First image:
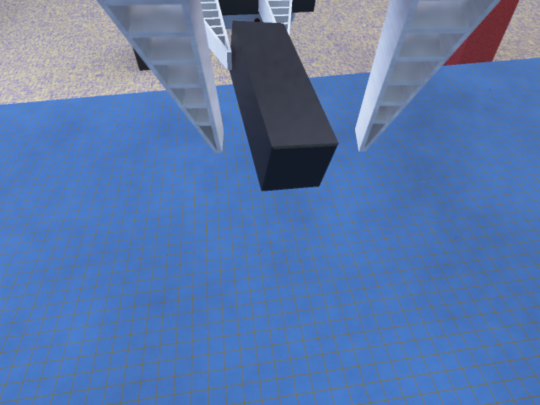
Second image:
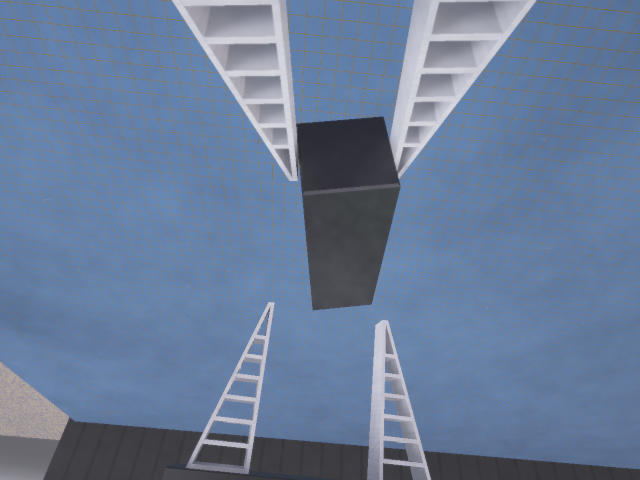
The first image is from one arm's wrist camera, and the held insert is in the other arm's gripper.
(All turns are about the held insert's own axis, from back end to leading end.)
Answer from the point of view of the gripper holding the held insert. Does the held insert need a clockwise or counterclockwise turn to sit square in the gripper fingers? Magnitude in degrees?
5.4 degrees clockwise
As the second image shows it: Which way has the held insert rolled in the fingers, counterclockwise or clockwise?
Counterclockwise
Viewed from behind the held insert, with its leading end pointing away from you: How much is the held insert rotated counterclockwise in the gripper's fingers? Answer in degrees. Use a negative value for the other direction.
5.4
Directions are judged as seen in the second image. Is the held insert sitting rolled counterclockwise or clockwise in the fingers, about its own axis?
Counterclockwise
